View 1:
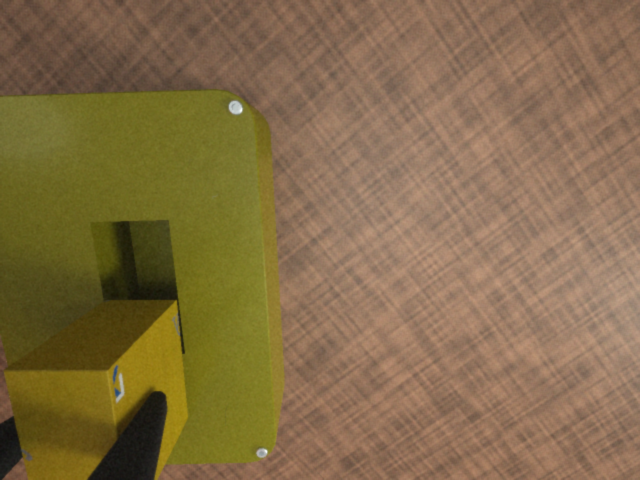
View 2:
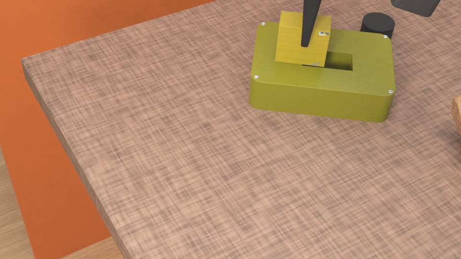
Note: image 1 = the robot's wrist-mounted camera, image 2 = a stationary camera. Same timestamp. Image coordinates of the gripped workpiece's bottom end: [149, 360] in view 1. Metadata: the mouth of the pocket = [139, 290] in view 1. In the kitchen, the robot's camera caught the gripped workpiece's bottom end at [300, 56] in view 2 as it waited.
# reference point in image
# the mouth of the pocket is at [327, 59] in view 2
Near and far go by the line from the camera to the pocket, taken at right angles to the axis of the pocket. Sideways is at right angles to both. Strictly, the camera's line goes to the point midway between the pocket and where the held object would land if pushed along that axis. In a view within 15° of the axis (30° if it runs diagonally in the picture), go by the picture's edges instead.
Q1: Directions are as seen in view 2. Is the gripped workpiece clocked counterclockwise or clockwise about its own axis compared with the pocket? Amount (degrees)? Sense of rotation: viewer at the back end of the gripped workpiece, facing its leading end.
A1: 2° clockwise
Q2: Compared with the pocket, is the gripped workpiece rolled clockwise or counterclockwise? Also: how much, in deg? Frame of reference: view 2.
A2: 2° clockwise
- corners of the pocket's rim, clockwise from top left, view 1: [90, 222], [168, 219], [185, 354], [113, 355]
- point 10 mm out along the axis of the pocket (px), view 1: [123, 302]
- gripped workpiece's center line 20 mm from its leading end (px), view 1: [117, 398]
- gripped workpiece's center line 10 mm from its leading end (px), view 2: [301, 47]
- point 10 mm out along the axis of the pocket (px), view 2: [329, 51]
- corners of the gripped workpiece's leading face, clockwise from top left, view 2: [277, 45], [324, 51], [323, 67], [274, 61]
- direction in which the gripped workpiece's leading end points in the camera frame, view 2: [-0.04, 0.70, 0.71]
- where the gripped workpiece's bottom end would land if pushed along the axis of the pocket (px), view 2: [300, 56]
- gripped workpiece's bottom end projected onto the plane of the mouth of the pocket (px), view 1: [149, 360]
